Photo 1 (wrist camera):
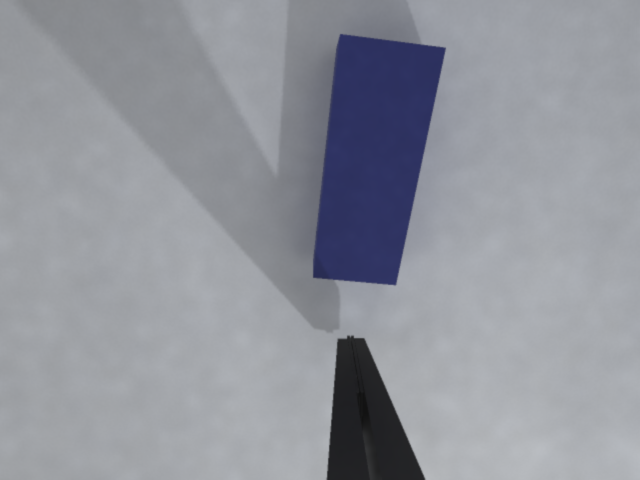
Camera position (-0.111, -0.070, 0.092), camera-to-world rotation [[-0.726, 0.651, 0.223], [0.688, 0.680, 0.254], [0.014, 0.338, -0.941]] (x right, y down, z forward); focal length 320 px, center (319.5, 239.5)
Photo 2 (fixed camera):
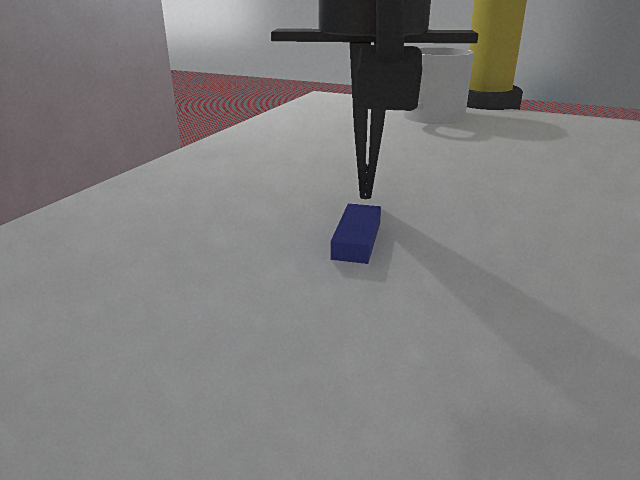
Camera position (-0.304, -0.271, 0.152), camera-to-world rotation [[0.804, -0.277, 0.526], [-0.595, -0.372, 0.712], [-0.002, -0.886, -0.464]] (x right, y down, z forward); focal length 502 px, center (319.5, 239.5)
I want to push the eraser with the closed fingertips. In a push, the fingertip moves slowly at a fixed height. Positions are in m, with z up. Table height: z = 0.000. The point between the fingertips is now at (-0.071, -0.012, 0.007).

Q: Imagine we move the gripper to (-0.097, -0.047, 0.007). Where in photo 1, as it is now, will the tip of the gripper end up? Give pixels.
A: (338, 225)

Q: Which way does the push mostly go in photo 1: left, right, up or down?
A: up

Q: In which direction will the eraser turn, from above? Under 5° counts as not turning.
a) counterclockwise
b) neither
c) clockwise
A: c
